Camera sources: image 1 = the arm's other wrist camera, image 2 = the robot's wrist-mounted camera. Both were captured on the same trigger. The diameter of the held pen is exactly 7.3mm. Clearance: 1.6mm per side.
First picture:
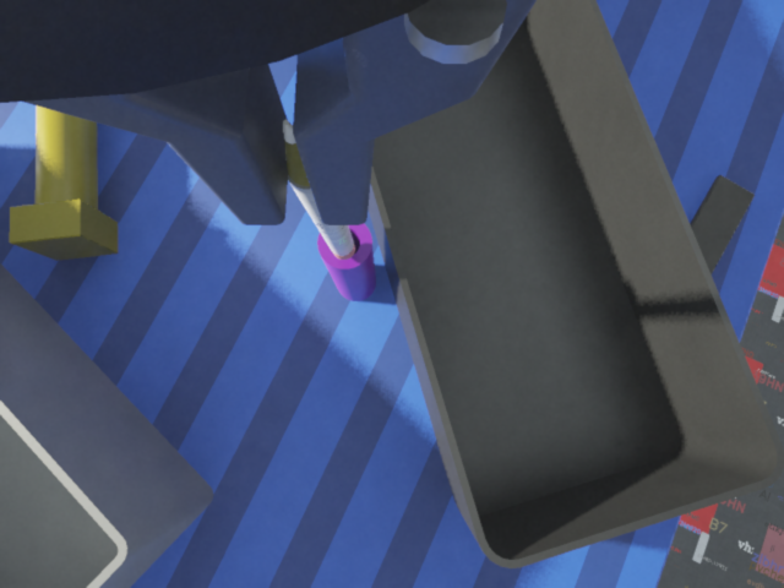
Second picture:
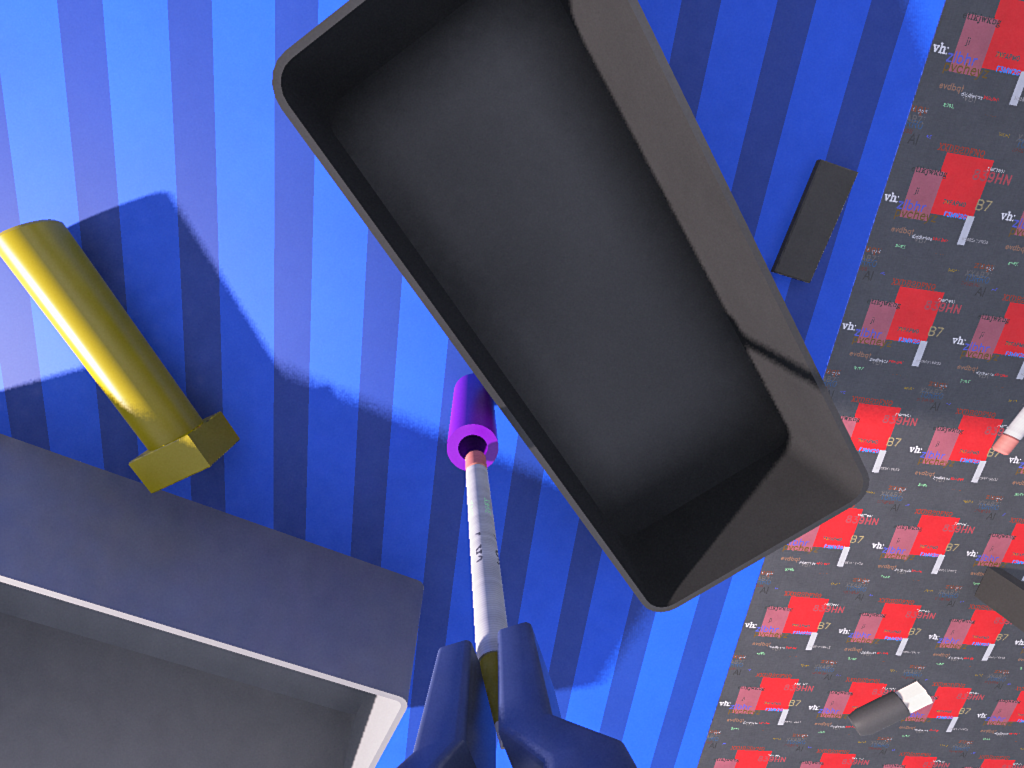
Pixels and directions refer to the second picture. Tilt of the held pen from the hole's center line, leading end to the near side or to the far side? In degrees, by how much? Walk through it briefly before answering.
If it were straight, the held pen would be seen about 25° from end-on
It's seen about 31° from end-on
Its tail end leans 31 - 25 = 6° to the far side, so its leading end points to the near side
Answer: near side, 6 degrees
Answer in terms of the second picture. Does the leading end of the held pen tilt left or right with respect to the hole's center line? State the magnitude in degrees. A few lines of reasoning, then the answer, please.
Leading end at (475, 458)
50 mm back along its center line: (484, 556)
If it were straight, that would be at (475, 540)
The difference has a component of 9.2 px right
At about 3.81 px/mm, that's 9.2 / 3.81 = 2.4 mm
Its tail end leans asin(2.4 / 50) = 3° that way, so its leading end points left
Answer: left, 3 degrees
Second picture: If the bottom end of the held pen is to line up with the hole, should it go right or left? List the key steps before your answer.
Leading end at (475, 458), hole at (472, 448)
Gap along the axis ≈ 2.1 mm
Pushed straight in, it lands at (475, 455)
Its miss has a component of 2.7 px right
Scale that way ≈ 2.81 px/mm
Offset = 2.7 / 2.81 = 1.0 mm
Answer: left
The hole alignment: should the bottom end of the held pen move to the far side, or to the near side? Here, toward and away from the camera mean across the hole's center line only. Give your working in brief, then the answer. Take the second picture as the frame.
The second picture: leading end at (475, 458), hole at (472, 448)
The first picture: leading end at (344, 249), hole at (344, 242)
Let g be the gap along the axis, d the offset away from the second picture's camera, and s the offset to the right in the second picture
s ≈ 1.0 mm
In the second picture it looks 3.4 mm out along the axis: 0.41 g + 0.91 d - 0.01 s = 3.4
In the first picture it looks -2.1 mm out along the axis: 0.3 g - 0.77 d - 0.56 s = -2.1
Solving: g = 2.1 mm, d = 2.8 mm
Answer: near side
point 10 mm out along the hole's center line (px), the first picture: (342, 233)
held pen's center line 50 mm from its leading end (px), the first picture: (327, 213)
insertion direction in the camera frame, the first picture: [-0.01, 0.18, 0.98]
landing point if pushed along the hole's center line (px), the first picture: (344, 251)
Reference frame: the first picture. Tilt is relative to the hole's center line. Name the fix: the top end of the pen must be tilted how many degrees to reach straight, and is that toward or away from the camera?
6 degrees away from the camera
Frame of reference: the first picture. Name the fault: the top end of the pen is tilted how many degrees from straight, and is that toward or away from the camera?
6 degrees toward the camera
